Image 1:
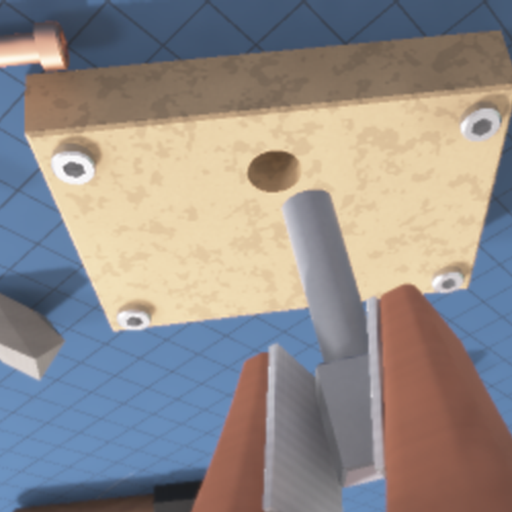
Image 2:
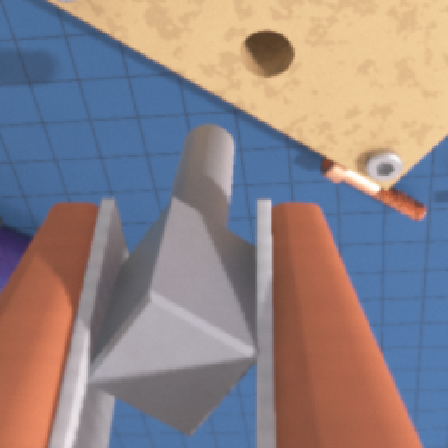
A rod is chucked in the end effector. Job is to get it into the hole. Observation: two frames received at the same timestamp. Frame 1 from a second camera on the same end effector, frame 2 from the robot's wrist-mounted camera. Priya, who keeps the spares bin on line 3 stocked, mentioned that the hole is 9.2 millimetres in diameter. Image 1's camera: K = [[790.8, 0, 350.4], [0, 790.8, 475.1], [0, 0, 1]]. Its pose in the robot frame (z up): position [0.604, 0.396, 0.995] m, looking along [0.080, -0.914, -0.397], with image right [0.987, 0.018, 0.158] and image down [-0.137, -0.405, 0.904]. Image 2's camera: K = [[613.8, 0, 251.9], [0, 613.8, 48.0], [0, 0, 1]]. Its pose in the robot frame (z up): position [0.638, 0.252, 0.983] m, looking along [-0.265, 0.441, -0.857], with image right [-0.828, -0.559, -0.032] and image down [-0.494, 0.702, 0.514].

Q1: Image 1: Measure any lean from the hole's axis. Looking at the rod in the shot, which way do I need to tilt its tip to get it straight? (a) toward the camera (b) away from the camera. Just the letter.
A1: b
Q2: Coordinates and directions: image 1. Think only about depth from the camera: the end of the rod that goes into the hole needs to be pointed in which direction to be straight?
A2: Away from the camera
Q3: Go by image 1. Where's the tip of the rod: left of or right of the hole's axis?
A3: Right
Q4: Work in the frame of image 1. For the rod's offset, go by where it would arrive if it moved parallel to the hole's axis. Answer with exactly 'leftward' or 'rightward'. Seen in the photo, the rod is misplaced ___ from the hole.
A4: rightward
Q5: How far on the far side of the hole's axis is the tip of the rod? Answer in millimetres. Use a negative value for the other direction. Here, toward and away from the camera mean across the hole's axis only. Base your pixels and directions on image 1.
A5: -9.5
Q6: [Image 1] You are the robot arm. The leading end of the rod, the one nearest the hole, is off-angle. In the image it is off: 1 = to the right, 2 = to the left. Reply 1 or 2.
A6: 2
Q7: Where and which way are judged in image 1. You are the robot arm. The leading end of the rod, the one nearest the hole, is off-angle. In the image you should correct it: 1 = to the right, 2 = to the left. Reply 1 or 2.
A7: 1
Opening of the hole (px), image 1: (274, 172)
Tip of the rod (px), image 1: (306, 204)
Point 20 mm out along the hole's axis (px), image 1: (290, 268)
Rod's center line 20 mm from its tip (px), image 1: (342, 328)
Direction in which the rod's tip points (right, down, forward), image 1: [-0.26, -0.95, 0.20]
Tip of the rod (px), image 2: (209, 147)
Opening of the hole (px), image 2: (266, 54)
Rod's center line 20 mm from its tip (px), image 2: (195, 225)
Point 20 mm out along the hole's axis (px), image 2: (265, 129)
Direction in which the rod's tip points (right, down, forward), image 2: [0.01, -0.31, 0.95]
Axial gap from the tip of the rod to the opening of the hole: 16.7 mm
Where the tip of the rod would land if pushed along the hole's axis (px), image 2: (218, 84)
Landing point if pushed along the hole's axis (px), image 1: (292, 121)
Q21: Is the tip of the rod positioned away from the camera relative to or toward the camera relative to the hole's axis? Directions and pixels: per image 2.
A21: Away
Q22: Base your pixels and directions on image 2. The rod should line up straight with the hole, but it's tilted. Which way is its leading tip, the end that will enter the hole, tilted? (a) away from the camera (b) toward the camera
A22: a
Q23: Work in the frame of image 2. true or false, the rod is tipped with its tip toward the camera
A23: false
